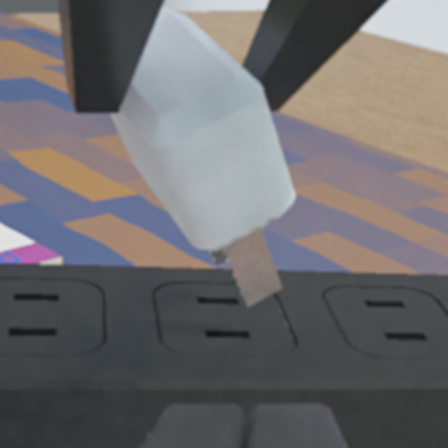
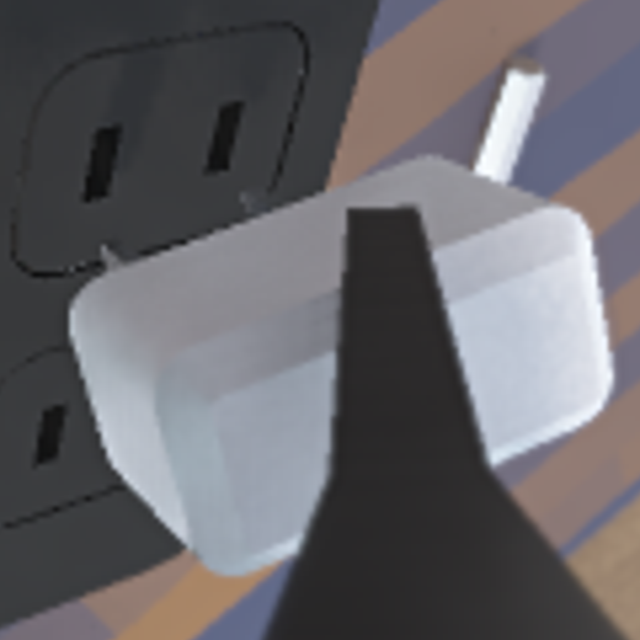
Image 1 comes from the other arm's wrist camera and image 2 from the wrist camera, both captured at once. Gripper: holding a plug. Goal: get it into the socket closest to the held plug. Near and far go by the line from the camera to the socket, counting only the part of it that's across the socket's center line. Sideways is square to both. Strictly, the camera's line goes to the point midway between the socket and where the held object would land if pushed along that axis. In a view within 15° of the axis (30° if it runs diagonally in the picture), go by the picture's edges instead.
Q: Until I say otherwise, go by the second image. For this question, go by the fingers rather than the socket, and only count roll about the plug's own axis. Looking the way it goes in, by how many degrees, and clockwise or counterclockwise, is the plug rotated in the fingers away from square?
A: It's rotated 2.5° clockwise away from square.

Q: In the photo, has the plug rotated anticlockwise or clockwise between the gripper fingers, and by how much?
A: It has rotated 2.5° clockwise between the fingers.

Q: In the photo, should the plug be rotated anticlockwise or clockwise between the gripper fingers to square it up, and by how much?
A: It should be rotated 2.5° anticlockwise between the fingers.

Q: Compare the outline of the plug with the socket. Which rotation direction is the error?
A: Counterclockwise

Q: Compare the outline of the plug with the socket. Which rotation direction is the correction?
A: Clockwise

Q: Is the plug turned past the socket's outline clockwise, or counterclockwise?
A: counterclockwise

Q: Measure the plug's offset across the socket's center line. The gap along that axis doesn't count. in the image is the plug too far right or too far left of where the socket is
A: too far left

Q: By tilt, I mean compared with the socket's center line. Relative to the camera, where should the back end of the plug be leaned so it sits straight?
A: Away from the camera

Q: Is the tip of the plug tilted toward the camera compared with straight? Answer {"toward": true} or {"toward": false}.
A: {"toward": false}

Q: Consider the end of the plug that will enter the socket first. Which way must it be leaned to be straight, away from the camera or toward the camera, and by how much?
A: Toward the camera, 28.1°
